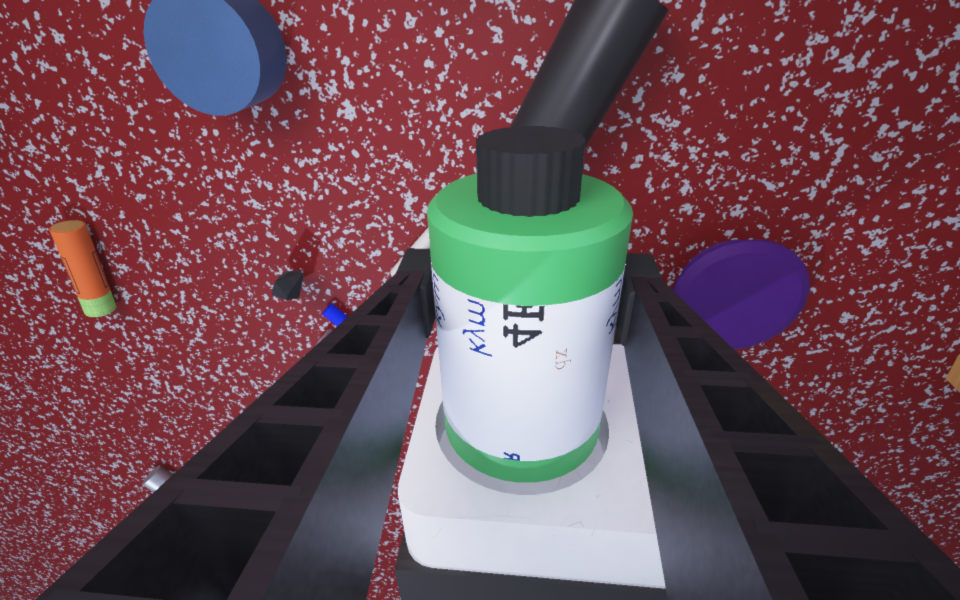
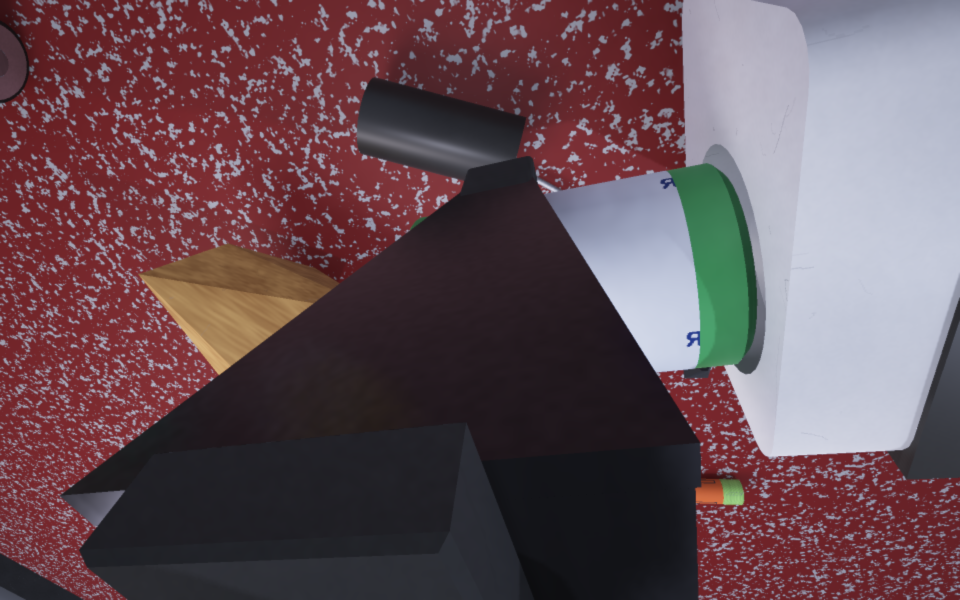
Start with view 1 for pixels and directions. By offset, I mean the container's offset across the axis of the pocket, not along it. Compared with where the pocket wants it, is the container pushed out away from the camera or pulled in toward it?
Pulled in

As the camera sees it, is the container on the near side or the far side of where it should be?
the near side
